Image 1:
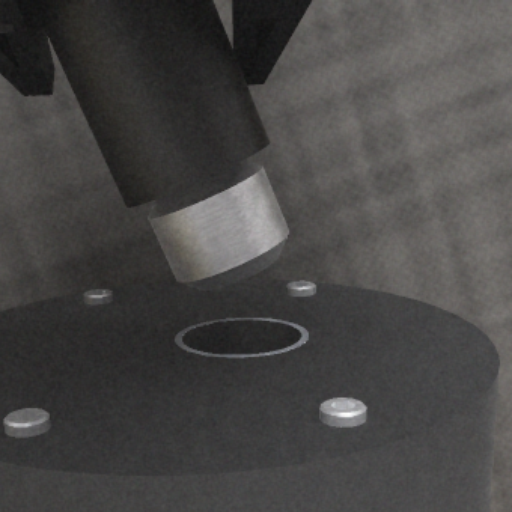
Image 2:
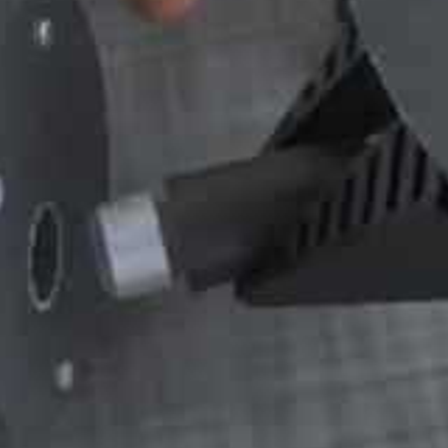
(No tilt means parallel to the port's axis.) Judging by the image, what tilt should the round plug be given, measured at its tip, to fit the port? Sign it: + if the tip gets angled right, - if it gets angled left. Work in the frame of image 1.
-21.0°
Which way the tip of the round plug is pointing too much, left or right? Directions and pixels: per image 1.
It points too much to the right.
